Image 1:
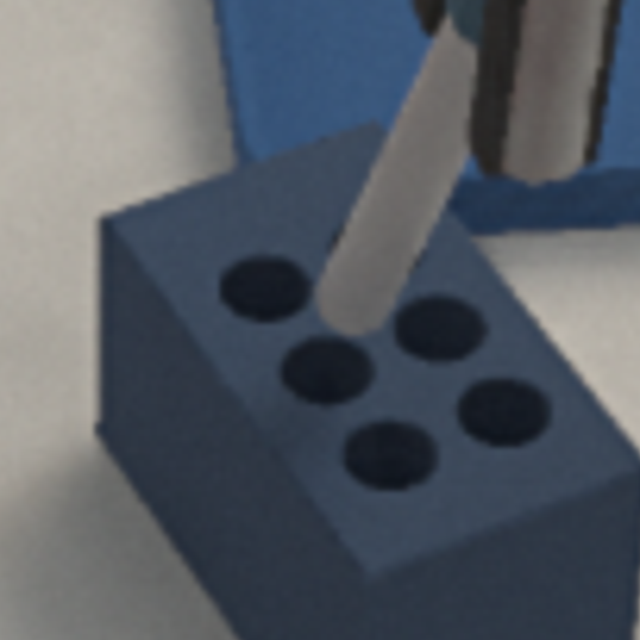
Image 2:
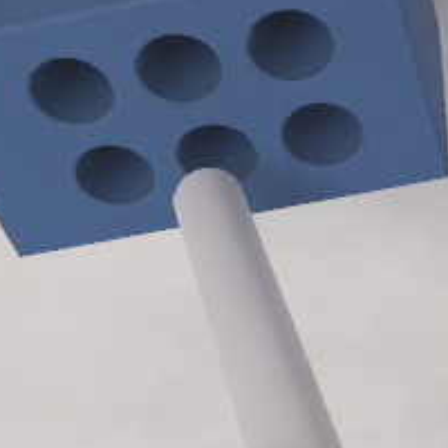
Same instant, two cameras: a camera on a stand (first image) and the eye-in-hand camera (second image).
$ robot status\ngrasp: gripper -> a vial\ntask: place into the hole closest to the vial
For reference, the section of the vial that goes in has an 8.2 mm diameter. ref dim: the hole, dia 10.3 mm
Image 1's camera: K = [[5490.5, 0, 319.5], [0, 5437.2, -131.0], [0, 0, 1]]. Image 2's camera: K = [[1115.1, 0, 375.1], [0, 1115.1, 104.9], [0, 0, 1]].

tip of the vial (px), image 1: (351, 304)
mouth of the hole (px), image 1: (326, 369)
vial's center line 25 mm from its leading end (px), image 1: (404, 195)
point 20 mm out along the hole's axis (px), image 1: (333, 240)
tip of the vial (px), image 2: (206, 193)
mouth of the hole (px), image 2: (217, 157)
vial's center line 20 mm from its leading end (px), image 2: (241, 297)
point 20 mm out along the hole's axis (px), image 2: (197, 269)
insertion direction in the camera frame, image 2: [0.00, -0.61, 0.80]
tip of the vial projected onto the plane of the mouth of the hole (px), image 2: (215, 143)
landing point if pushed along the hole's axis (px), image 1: (347, 365)
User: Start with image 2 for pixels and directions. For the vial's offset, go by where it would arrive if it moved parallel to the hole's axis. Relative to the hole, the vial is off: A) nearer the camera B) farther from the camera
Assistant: A
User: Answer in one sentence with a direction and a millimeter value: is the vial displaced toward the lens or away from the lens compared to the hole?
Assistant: It is displaced 2.3 mm toward the lens.
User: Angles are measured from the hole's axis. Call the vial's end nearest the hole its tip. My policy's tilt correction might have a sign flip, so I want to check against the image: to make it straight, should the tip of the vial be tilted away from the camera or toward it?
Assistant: The tip should be tilted toward the camera.
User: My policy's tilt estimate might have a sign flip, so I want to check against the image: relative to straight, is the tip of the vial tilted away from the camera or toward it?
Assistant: The tip is tilted away from the camera.
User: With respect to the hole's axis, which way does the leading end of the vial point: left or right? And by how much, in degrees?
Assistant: 16° left
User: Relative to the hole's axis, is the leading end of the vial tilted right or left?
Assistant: left
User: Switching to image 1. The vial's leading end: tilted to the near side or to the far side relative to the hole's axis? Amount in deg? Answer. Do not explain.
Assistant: 16° to the far side
